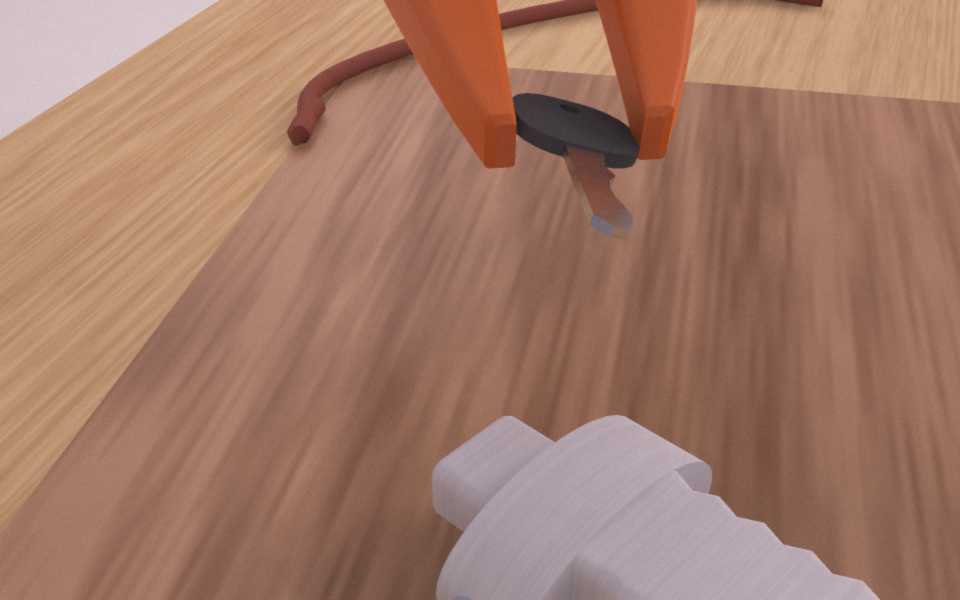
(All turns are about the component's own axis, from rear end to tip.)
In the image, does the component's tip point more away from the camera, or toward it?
toward

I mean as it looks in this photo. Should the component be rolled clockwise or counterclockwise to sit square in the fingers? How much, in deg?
18° counterclockwise
